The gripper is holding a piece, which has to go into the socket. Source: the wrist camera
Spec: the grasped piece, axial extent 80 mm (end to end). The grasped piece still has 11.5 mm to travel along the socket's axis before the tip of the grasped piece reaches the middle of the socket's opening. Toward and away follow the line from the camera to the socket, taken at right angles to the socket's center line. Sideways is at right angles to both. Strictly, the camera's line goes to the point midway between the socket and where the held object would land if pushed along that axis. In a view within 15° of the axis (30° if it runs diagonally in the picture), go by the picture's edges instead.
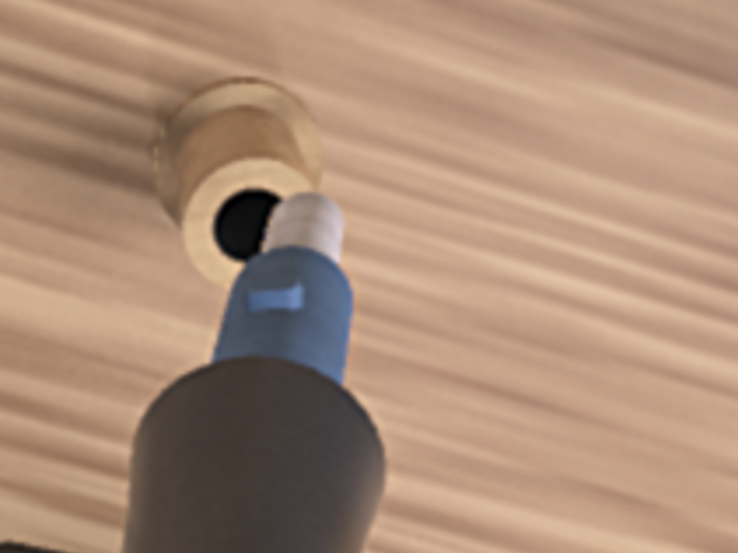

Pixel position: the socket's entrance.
(251, 226)
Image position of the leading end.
(306, 225)
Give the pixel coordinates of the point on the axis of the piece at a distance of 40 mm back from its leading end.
(254, 478)
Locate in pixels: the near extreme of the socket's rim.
(242, 191)
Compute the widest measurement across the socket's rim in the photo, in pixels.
78 px
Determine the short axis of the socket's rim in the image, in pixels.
72 px
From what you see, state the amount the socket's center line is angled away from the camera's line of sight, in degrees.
20°
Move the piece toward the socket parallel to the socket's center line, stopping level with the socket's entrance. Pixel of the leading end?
(292, 179)
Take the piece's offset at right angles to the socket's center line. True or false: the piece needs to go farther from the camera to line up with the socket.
True
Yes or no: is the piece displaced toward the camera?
Yes
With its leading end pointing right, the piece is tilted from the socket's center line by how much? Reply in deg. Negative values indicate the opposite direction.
10
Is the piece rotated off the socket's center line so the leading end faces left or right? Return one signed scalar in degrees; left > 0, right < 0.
-10
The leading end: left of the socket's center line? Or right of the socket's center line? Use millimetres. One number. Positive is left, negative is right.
-4
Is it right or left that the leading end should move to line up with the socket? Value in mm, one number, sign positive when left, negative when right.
4
